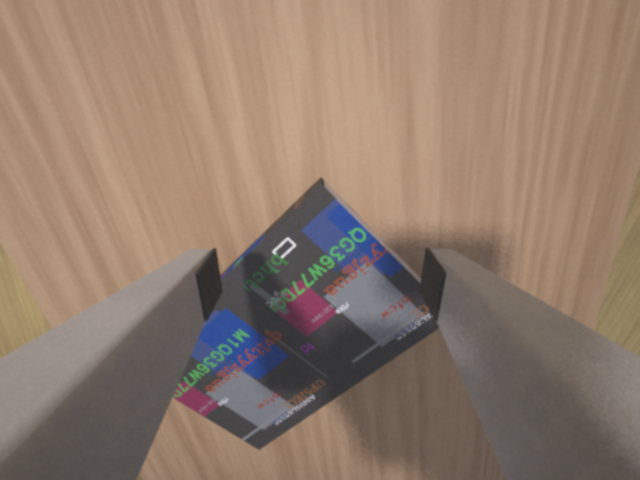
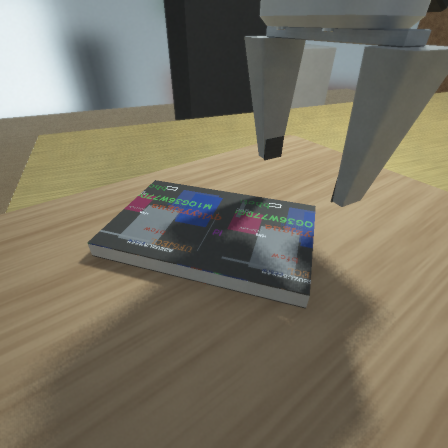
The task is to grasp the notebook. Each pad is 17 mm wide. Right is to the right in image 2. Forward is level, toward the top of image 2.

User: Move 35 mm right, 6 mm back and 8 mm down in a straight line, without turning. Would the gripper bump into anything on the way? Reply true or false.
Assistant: false
